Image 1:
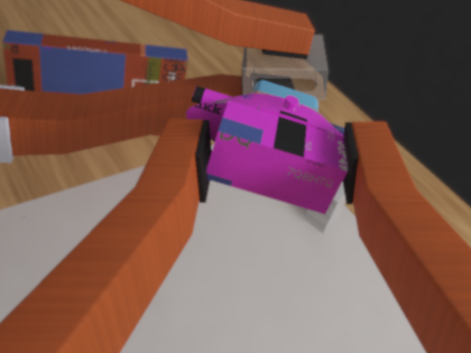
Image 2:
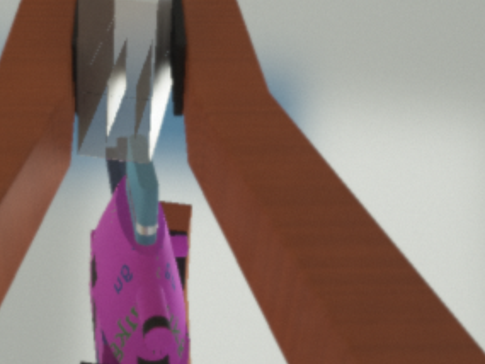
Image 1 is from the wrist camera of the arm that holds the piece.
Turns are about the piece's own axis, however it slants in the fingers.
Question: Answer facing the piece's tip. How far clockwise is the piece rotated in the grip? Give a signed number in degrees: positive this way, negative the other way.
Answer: -17
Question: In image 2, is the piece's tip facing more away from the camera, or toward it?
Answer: Toward
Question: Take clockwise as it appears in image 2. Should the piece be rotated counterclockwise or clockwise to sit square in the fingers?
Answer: Clockwise
